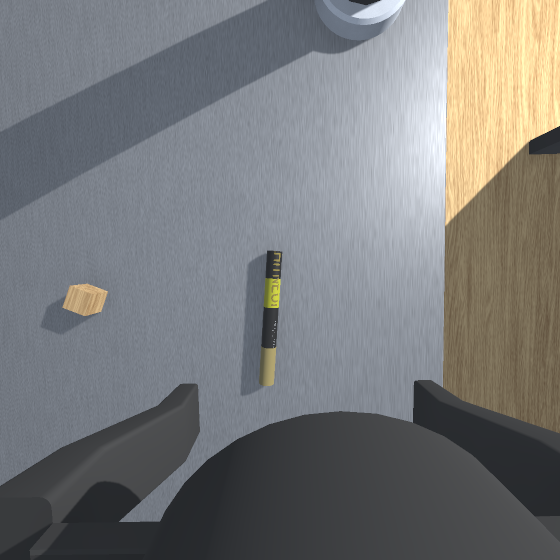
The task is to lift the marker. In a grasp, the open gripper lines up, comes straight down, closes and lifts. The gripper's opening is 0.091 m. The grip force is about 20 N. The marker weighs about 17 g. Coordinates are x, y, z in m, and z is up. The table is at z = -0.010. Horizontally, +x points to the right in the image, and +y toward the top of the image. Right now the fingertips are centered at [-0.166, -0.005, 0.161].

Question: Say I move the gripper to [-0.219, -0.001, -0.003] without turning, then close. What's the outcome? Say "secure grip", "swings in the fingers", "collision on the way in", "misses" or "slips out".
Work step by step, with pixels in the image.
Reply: Open fingertips: [197, 316] and [283, 315]
Their height above the table: 0.007 m
Way in: clear.
The fingers overlap it by 0.009 m from their tips.
Width at the pads: 0.015 m
Once gripped, the pads press on it head-on.
Weight: about 17 g
Center of mass: [270, 318], 0.003 m horizontally from the middle of where it's gripped
The pads can hold that.
Answer: secure grip

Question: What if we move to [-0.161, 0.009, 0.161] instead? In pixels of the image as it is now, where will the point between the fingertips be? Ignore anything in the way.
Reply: [318, 375]

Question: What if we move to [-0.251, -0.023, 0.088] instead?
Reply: [175, 372]

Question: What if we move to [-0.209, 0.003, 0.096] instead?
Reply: [232, 341]

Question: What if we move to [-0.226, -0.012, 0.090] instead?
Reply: [210, 359]
